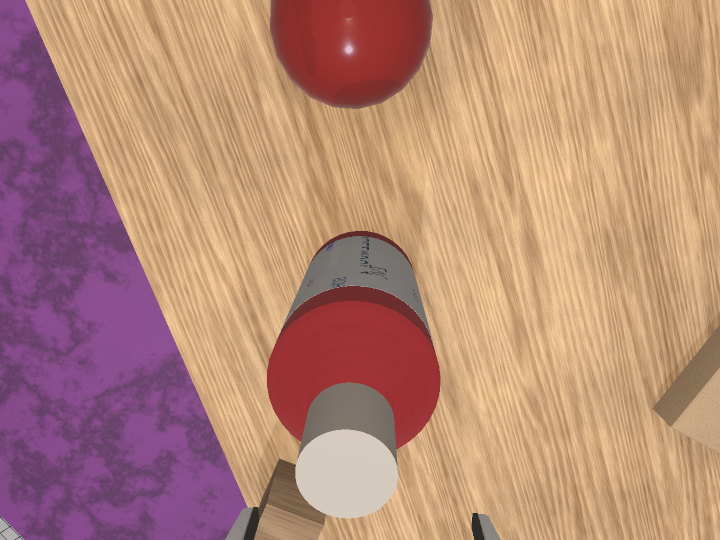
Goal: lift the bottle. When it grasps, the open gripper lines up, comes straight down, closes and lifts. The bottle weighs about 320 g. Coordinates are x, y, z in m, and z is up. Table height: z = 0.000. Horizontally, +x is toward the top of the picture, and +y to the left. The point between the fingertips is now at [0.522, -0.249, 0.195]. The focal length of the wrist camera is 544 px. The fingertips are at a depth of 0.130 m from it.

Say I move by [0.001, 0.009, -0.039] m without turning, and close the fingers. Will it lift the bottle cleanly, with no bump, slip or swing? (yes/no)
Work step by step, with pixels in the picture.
Open fingertips: [255, 422] and [420, 426]
Their height above the table: 0.156 m
Way in: clear.
The fingers overlap it by 0.021 m from their tips.
Width at the pads: 0.027 m
Once gripped, the pads press on it head-on.
Weight: about 320 g
Center of mass: [357, 330], 0.003 m horizontally from the middle of where it's gripped
The pads can hold that.
Answer: yes

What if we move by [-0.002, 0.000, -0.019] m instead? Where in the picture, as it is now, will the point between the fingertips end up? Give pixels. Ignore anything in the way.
[365, 472]

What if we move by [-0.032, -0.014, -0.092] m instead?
[402, 427]

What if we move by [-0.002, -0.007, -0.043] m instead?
[387, 425]

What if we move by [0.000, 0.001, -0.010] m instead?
[360, 490]

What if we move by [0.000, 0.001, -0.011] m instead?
[360, 486]
